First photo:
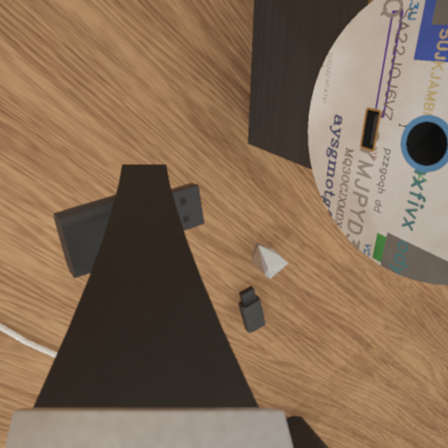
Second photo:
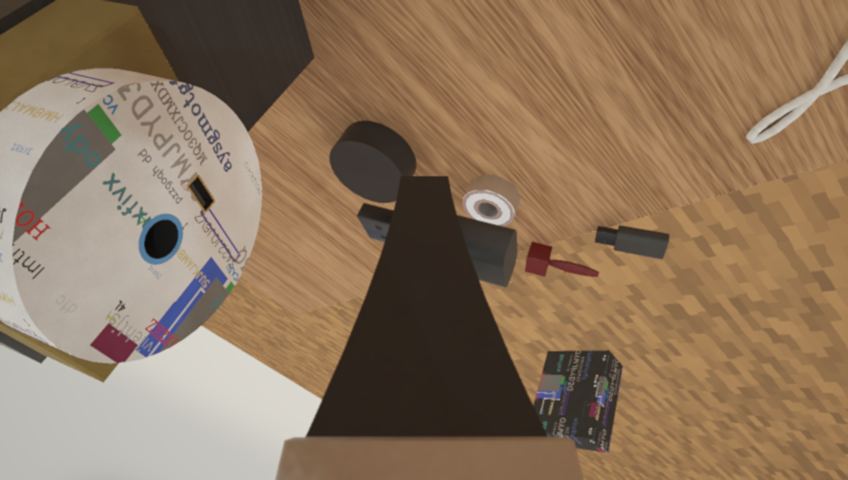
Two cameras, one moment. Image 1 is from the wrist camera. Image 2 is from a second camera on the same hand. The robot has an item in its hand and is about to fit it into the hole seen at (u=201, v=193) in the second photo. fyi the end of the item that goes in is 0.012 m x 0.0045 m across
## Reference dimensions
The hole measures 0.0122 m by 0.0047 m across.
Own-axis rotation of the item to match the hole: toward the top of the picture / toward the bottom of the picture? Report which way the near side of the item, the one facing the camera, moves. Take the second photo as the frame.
up

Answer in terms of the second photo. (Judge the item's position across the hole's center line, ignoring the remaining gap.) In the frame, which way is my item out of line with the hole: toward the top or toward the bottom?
top

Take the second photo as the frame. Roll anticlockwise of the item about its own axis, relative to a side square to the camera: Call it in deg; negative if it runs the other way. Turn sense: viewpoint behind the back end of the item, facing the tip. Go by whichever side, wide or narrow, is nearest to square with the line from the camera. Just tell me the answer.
-25

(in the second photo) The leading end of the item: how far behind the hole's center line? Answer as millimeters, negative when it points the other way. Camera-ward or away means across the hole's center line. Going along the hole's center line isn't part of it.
-10.0

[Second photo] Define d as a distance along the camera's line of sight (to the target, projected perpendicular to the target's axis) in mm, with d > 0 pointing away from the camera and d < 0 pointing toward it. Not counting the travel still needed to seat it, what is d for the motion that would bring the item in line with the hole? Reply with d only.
10.0

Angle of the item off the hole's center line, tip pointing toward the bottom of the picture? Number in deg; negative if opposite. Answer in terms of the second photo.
0

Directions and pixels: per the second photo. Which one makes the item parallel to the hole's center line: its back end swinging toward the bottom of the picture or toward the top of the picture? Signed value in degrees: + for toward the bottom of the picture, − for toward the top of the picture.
0

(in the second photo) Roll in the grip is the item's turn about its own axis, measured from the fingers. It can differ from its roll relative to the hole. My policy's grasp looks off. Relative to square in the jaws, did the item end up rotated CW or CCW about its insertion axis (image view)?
CCW

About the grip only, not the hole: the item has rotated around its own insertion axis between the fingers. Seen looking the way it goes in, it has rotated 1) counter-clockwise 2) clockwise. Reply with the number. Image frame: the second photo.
1

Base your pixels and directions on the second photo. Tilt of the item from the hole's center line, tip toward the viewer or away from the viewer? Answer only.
away

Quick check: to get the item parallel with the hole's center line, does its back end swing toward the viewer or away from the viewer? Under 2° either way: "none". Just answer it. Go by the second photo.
away
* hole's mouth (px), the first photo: (370, 129)
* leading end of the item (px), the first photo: (198, 203)
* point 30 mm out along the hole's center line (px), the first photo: (294, 145)
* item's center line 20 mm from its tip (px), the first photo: (135, 223)
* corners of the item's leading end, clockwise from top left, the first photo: (191, 182), (199, 184), (205, 224), (197, 220)
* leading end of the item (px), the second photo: (366, 220)
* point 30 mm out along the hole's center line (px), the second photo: (278, 216)
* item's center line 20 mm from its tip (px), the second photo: (433, 238)
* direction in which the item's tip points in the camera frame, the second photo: [-0.91, -0.25, 0.34]
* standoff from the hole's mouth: 63.0 mm
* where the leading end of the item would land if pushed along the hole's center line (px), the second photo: (184, 169)
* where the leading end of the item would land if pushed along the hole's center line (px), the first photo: (365, 164)

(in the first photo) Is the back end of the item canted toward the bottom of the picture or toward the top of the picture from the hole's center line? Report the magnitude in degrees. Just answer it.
4° down

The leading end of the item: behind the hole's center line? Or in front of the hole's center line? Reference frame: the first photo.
behind

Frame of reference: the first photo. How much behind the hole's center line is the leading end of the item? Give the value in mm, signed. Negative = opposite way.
4.3
